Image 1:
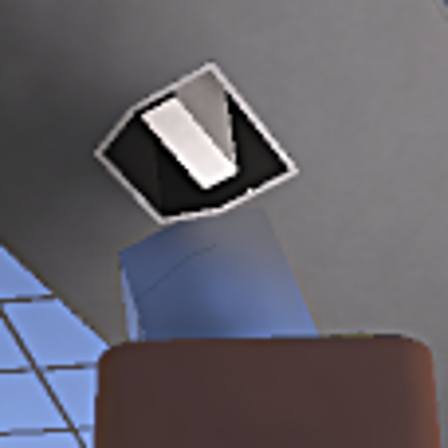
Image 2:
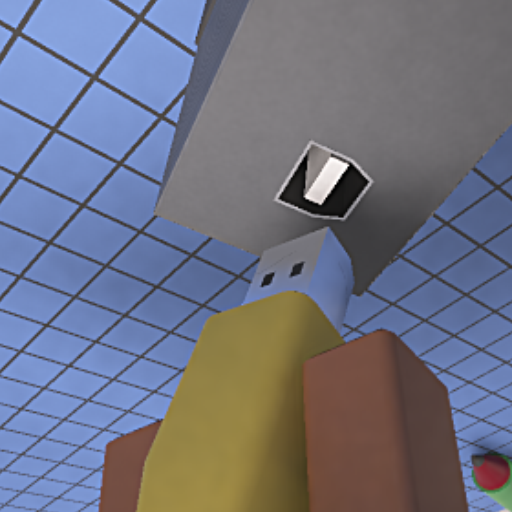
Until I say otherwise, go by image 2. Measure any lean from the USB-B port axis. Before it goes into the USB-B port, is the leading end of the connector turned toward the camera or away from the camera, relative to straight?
away
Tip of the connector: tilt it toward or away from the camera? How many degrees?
Toward, 3°
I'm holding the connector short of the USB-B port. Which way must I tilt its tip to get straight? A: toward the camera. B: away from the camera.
A
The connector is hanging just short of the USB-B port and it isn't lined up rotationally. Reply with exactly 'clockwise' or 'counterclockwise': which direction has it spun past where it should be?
clockwise
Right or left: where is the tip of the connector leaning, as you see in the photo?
right
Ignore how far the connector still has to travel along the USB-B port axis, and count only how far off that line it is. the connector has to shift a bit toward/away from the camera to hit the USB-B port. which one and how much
toward, 1.2 mm
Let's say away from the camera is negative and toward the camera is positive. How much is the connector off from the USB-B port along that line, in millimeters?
-1.2 mm
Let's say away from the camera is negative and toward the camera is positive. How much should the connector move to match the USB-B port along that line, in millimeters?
+1.2 mm
